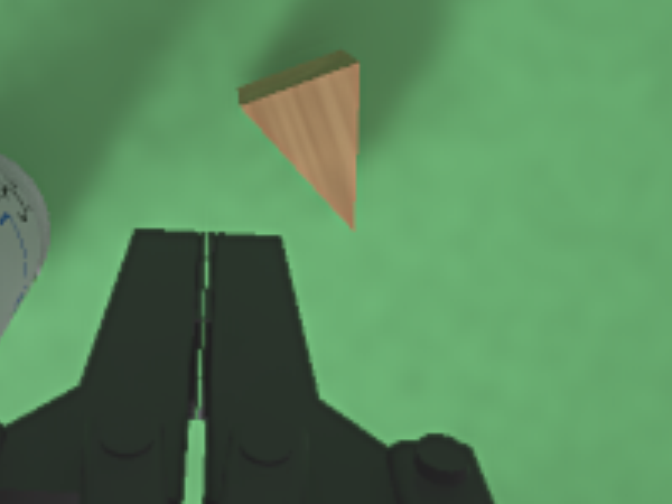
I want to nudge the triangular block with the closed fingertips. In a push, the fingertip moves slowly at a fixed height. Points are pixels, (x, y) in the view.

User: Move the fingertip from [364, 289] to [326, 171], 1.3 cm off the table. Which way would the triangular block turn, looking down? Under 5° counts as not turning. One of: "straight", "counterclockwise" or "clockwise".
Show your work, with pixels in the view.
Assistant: In the view, it goes mostly up.
The center of mass is at [311, 122].
The push's line passes through the center of mass.
Pushing up, through the center of mass, slides it with almost no turn.
Answer: straight
